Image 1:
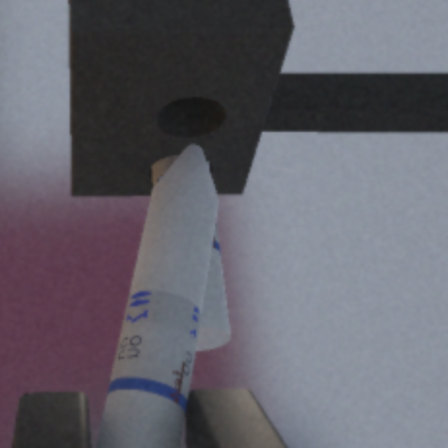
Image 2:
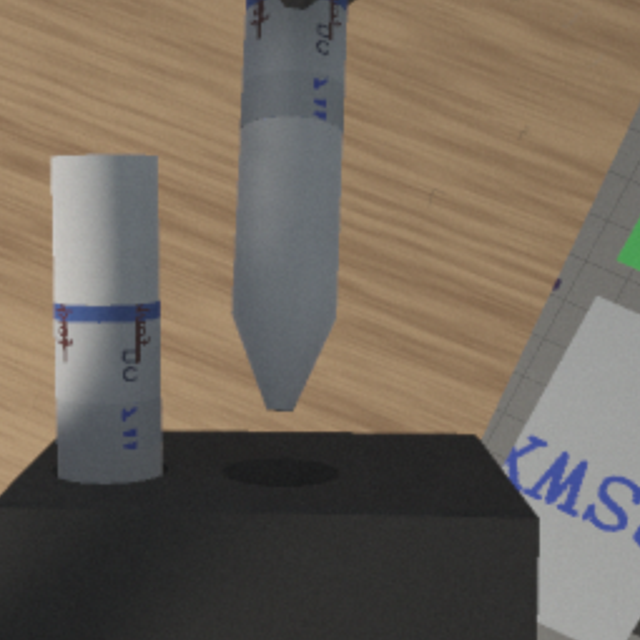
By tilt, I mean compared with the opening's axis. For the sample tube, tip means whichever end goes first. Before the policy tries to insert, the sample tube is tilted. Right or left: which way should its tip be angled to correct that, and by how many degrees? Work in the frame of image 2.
Right, 2.4 degrees
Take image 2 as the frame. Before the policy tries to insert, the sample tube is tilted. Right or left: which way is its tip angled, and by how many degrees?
Left, 2.4 degrees
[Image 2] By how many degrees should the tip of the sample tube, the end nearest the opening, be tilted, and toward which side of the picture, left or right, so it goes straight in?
2.4° to the right
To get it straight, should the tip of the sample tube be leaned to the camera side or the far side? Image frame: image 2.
Lean it 14.5° to the far side.
